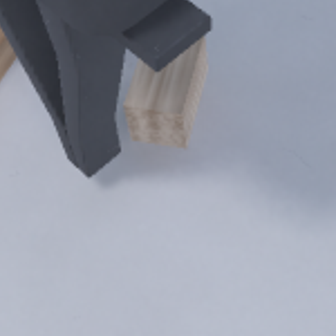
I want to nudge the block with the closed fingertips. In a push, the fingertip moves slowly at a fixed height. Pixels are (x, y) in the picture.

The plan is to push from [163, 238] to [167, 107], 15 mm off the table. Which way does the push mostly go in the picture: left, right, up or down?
up

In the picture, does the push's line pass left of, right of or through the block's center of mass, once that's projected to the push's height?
Through it

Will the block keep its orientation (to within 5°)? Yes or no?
Yes
